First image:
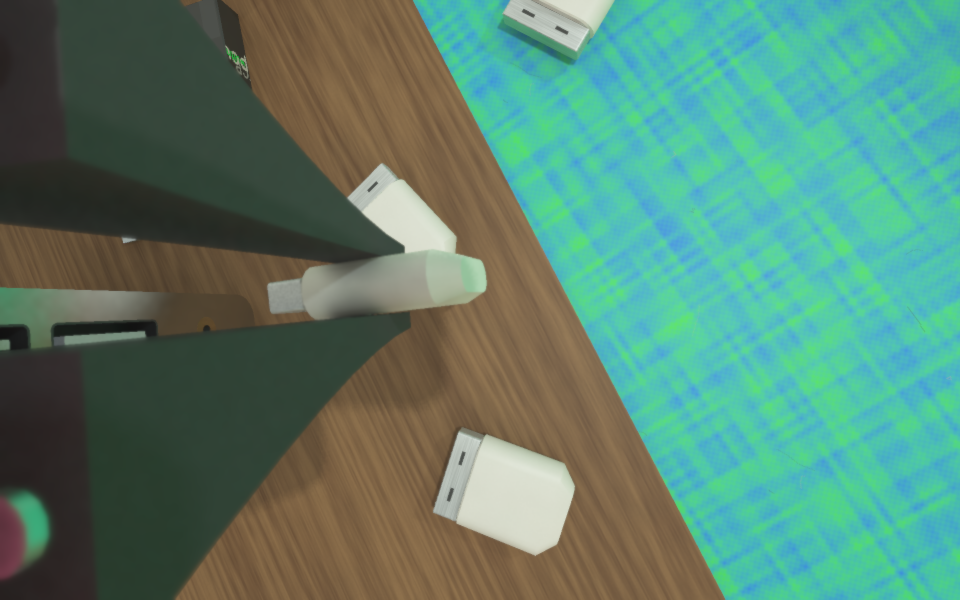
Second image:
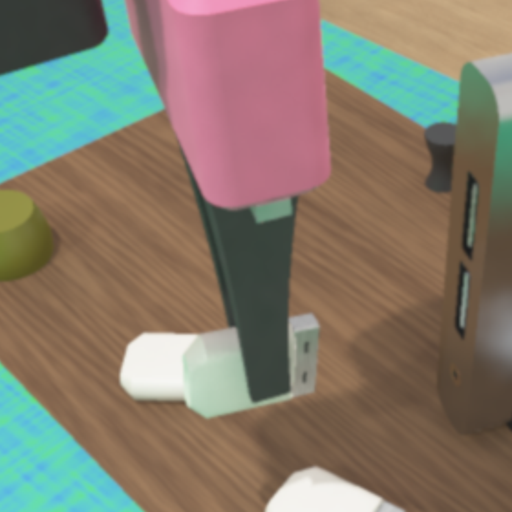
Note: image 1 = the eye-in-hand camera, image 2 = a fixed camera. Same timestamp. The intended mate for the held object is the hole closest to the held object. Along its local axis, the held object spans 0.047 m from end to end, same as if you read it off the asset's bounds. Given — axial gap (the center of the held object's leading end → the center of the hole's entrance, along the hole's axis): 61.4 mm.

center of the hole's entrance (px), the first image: (110, 337)
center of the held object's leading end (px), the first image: (307, 297)
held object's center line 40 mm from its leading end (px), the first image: (447, 278)
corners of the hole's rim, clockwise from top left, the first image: (52, 325), (155, 321), (157, 347), (54, 357)
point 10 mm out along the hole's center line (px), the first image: (141, 334)
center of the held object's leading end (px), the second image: (313, 353)
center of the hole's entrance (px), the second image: (462, 301)
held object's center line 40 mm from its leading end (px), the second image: (206, 376)
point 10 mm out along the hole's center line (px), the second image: (437, 307)
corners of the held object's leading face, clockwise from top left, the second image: (312, 311), (319, 325), (315, 393), (307, 379)
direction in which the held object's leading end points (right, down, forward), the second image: [0.92, -0.21, 0.33]
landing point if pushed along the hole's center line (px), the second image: (468, 312)
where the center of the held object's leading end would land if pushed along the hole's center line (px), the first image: (111, 316)
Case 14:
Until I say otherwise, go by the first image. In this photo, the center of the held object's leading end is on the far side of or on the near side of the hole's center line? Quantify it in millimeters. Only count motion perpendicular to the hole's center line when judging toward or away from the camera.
far side, 1 mm
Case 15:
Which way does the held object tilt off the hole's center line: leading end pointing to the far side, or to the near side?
far side
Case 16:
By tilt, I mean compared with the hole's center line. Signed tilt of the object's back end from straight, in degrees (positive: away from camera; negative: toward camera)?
-5°
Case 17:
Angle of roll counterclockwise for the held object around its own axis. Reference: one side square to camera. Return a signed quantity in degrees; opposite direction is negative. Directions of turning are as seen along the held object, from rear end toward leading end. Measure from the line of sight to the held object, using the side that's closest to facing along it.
-3
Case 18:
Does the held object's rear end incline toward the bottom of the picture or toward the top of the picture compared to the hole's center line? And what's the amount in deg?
up, 2 degrees
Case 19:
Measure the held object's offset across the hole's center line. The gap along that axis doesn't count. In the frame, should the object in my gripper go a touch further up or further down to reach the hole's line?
down
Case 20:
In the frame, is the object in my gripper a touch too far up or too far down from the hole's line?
up
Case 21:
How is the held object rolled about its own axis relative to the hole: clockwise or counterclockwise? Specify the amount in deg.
counterclockwise, 1 degree
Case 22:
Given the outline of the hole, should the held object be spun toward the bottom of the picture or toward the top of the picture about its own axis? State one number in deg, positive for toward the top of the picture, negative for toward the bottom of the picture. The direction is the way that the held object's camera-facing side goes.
1
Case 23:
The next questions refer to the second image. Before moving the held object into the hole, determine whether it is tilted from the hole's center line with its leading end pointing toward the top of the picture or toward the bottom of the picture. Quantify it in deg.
down, 3 degrees
